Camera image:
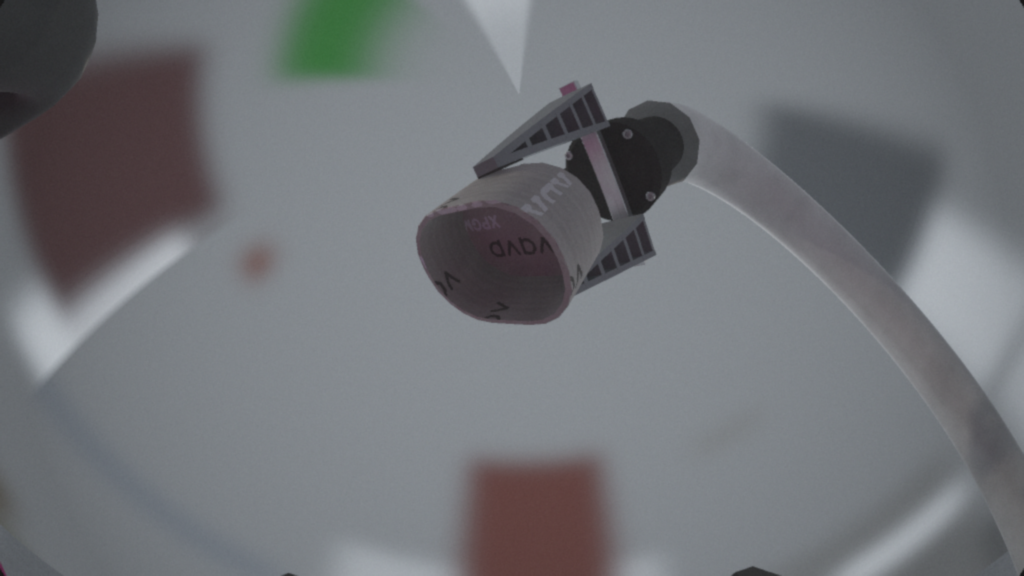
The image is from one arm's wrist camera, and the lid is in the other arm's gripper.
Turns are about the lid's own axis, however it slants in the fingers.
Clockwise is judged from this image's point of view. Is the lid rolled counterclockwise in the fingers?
No

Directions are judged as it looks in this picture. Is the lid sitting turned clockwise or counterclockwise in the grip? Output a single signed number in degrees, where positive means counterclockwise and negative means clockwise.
-8

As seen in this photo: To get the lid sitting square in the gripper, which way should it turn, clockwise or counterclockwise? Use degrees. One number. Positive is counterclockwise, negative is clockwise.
8

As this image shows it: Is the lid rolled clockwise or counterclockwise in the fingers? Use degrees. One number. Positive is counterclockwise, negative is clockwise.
-8
